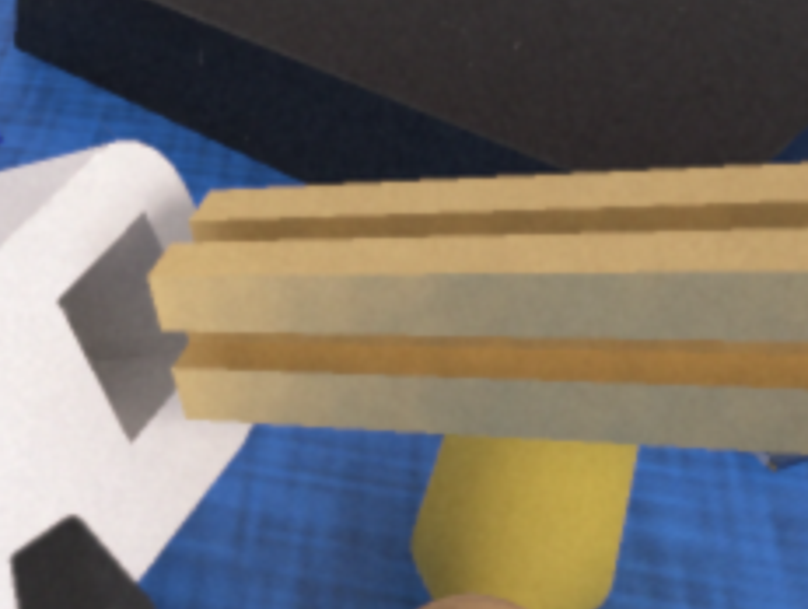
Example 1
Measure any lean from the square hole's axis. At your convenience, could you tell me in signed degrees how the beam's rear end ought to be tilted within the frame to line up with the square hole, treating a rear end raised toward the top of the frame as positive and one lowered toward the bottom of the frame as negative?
+7°
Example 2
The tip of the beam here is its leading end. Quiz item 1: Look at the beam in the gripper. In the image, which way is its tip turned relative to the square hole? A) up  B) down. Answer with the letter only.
A
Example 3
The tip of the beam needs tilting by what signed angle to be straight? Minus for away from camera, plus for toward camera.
-12°
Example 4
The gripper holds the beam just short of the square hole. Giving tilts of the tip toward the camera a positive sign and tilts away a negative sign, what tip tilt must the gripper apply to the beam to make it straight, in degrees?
-12°
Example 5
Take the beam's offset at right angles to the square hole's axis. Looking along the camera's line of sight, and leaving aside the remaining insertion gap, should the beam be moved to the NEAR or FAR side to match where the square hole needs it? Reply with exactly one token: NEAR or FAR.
NEAR
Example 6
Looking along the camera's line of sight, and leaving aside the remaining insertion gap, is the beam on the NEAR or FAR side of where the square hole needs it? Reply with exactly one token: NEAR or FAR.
FAR
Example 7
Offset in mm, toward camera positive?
-1 mm
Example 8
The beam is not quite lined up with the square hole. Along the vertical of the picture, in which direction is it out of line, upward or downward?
Upward
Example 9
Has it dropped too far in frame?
No
